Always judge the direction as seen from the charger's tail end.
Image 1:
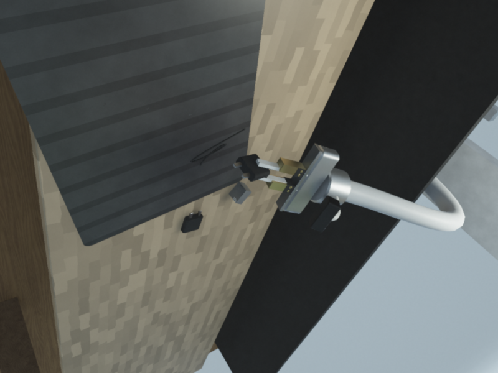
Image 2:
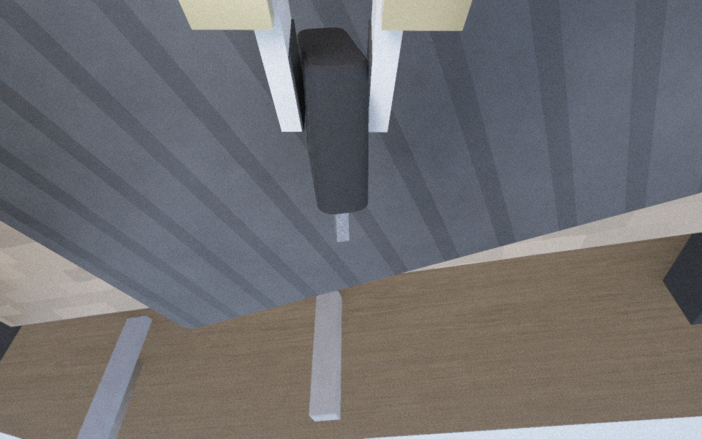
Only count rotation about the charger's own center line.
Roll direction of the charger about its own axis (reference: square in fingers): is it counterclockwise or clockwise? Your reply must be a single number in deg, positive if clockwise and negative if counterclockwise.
-9
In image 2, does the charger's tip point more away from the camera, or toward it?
Away
